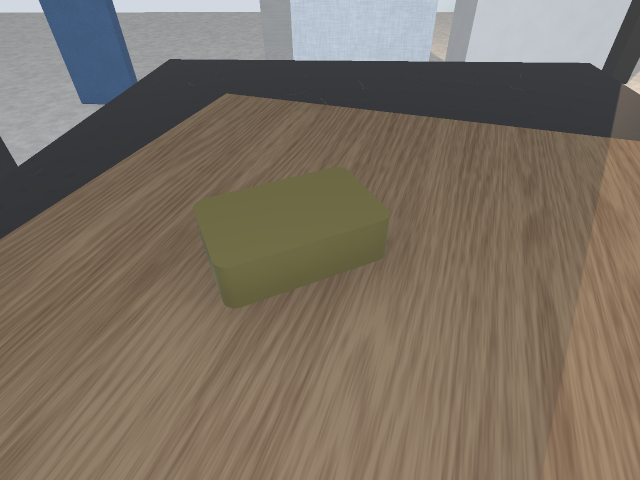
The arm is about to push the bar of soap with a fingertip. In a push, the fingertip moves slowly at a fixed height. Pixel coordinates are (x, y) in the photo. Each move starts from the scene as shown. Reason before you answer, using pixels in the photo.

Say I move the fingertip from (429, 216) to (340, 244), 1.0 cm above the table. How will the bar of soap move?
Center of mass: (291, 229)
Looking along the push, its line passes 1.8 cm left of the center of mass.
Pushing on the left turns it clockwise.
Answer: It slides, and turns clockwise by about 15° (seen from above).

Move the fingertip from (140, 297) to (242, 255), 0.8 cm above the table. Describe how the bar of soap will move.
Center of mass: (291, 229)
Looking along the push, its line passes 0.1 cm left of the center of mass.
That leaves almost no lever to turn it.
Answer: It slides along with almost no turn.

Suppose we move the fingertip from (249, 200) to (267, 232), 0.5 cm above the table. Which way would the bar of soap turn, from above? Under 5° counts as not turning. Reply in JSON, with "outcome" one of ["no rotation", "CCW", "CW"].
Center of mass: (291, 229)
Looking along the push, its line passes 0.9 cm right of the center of mass.
Pushing on the right turns it counterclockwise.
Answer: {"outcome": "CCW"}
